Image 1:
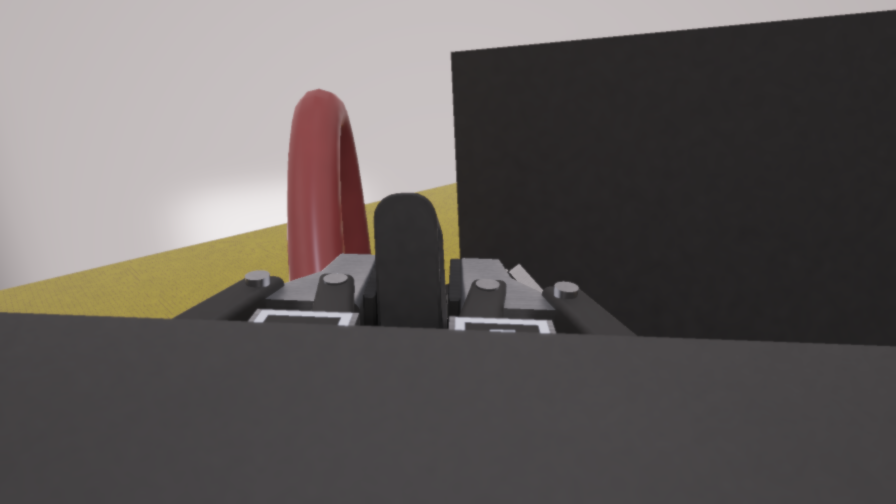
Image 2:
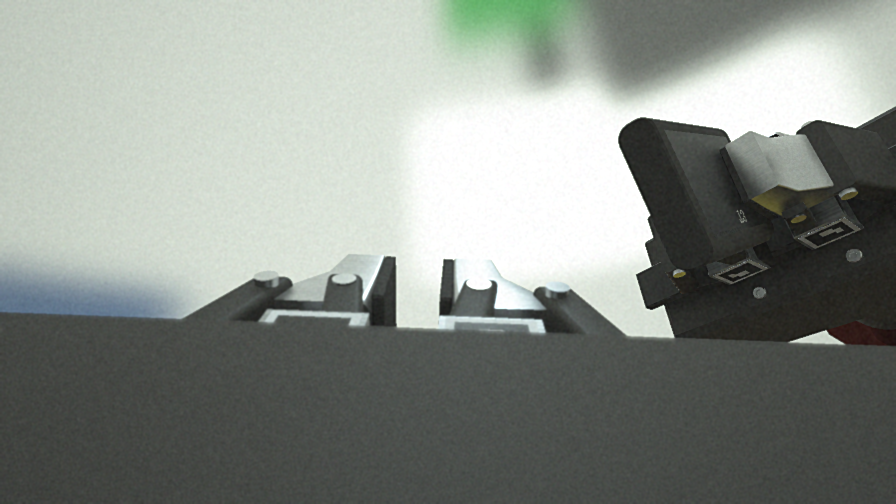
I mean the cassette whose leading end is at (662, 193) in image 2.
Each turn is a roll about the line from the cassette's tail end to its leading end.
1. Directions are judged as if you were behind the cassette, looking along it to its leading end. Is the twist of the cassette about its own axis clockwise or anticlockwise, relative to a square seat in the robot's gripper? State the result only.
Anticlockwise
